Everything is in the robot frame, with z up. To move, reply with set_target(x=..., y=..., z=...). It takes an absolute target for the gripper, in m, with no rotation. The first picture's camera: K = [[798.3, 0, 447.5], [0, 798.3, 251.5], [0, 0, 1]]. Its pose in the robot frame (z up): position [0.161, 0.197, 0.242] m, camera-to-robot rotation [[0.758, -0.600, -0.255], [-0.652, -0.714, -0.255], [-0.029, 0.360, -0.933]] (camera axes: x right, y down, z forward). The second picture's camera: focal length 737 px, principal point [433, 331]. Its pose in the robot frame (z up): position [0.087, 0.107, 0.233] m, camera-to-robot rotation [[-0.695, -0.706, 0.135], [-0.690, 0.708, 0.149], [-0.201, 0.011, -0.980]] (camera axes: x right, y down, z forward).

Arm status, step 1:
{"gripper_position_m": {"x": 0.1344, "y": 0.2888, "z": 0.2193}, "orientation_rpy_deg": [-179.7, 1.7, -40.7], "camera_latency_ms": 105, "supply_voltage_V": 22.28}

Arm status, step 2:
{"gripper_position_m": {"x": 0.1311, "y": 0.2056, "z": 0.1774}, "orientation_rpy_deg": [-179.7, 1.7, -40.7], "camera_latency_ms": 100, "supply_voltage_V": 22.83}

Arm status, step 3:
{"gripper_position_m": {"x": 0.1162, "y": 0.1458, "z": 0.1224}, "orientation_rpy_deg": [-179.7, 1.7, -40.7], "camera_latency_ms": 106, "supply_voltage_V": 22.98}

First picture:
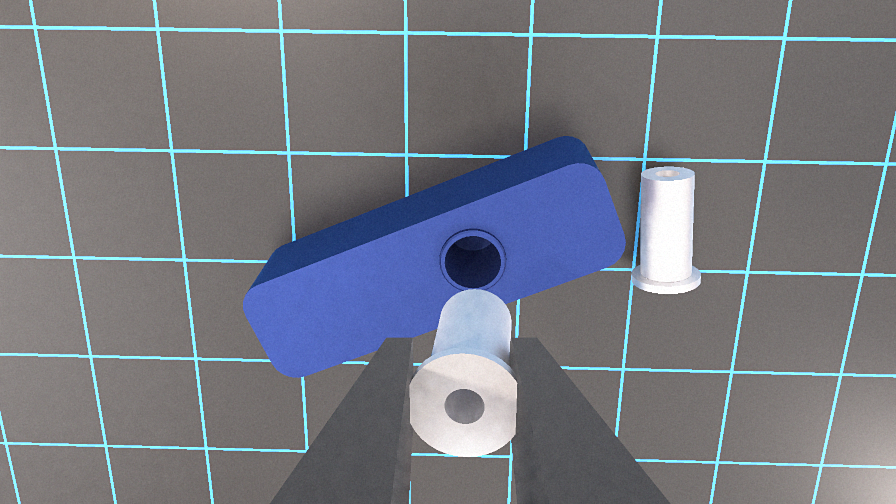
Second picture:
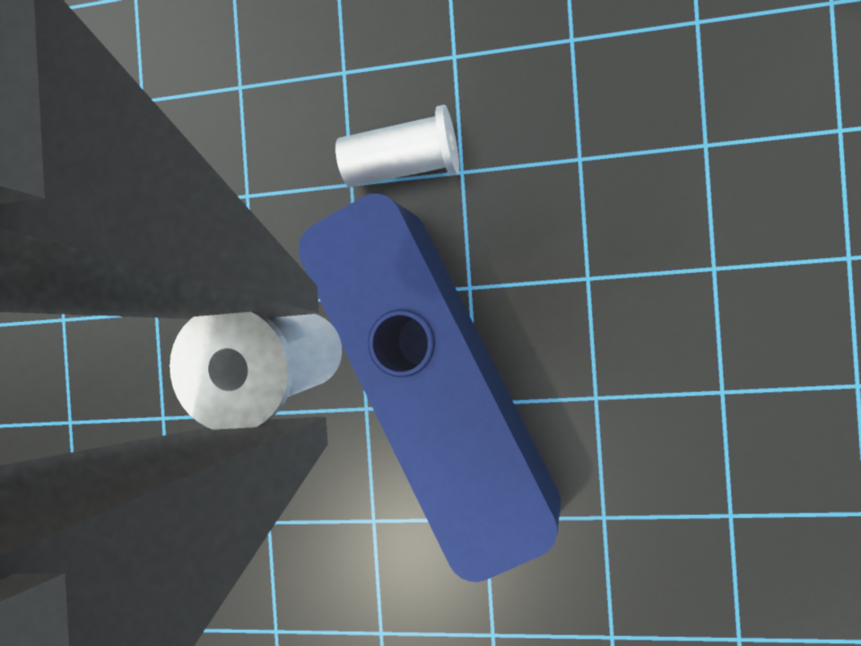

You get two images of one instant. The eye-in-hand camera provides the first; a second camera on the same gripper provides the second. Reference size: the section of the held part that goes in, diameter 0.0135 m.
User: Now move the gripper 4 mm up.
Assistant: set_target(x=0.1162, y=0.1458, z=0.1264)
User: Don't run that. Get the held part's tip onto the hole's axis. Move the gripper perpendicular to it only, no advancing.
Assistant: set_target(x=0.1119, y=0.1415, z=0.1224)
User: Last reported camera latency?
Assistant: 106 ms
